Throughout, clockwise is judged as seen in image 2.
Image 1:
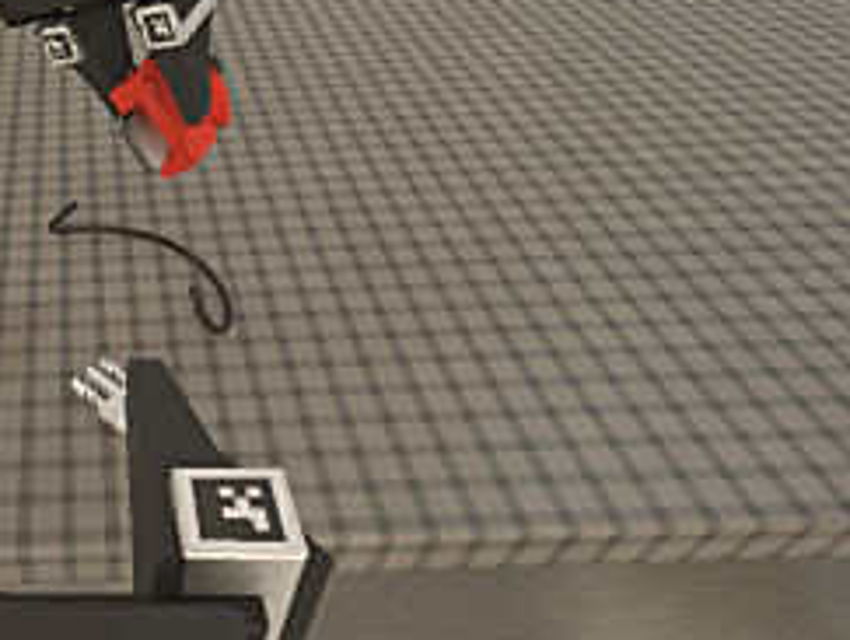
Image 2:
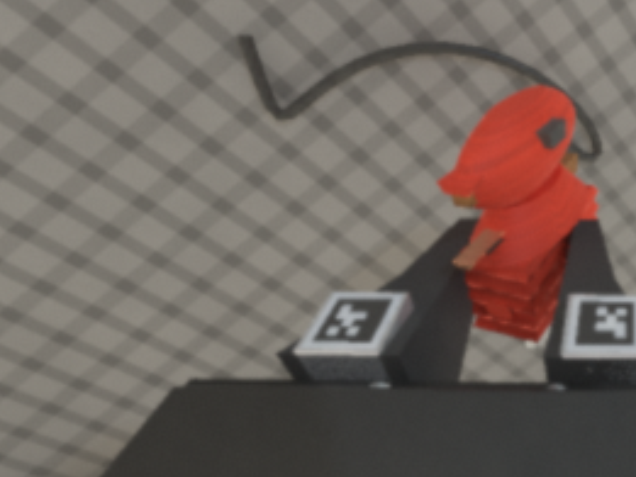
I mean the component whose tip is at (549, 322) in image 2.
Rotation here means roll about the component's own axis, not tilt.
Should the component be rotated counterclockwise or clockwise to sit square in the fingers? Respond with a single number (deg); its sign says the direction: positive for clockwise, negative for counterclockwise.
-19
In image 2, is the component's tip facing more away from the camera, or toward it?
away
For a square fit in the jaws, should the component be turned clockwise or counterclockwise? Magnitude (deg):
counterclockwise, 19 deg
